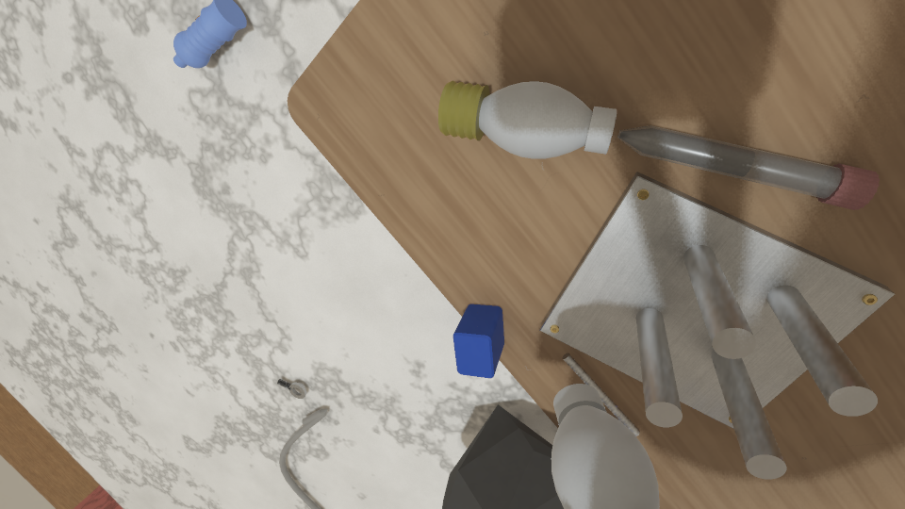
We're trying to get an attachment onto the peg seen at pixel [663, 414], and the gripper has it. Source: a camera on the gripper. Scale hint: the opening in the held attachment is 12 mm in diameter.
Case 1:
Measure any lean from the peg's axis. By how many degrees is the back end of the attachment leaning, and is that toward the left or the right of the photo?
18°, toward the right.
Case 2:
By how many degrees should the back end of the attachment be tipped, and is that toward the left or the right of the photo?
18°, toward the left.
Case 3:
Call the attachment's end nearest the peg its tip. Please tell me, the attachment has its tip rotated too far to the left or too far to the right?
Too far to the left.
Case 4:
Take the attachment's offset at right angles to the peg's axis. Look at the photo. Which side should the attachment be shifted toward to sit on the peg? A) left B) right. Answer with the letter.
B
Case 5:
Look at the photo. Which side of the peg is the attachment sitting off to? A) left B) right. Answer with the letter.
A
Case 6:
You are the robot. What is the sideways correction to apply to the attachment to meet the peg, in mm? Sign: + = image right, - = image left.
+27.6 mm
